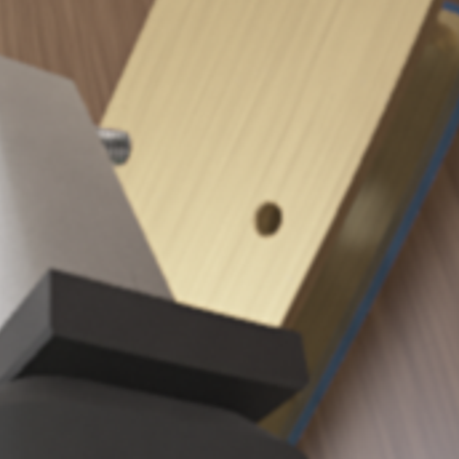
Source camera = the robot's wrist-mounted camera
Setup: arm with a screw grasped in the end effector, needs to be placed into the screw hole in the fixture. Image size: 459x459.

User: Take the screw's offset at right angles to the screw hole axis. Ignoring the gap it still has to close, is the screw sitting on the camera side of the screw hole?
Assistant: Yes
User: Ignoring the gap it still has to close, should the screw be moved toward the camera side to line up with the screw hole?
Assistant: No
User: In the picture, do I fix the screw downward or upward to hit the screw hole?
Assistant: Fix it downward in the picture.
